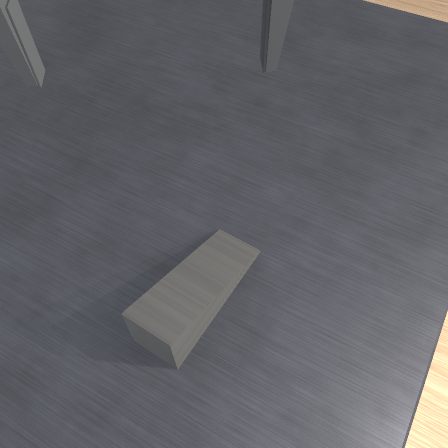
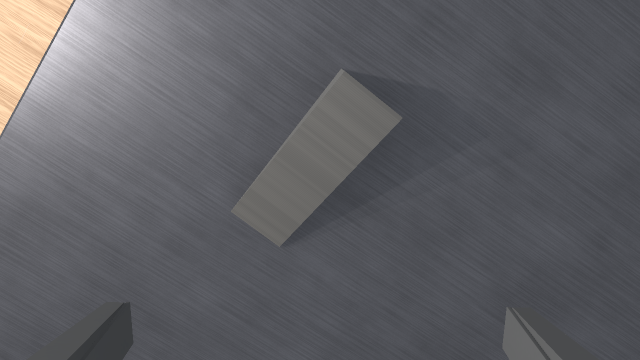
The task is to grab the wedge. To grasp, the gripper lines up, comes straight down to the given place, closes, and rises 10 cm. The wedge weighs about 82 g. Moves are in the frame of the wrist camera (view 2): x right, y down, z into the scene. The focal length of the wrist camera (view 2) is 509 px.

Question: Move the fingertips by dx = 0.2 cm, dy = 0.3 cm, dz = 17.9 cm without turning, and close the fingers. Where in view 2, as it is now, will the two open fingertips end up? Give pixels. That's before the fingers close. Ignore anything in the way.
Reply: (251, 240) and (393, 241)

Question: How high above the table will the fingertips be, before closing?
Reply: 1.9 cm

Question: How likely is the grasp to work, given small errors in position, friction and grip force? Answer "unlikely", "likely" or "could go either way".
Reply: unlikely

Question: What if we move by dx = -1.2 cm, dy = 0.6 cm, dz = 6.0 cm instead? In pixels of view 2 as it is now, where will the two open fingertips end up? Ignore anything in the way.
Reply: (162, 290) and (404, 293)

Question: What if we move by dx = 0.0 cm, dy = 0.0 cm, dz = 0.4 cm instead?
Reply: (138, 317) and (498, 322)

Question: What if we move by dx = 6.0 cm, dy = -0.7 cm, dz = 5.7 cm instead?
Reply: (376, 252) and (621, 255)
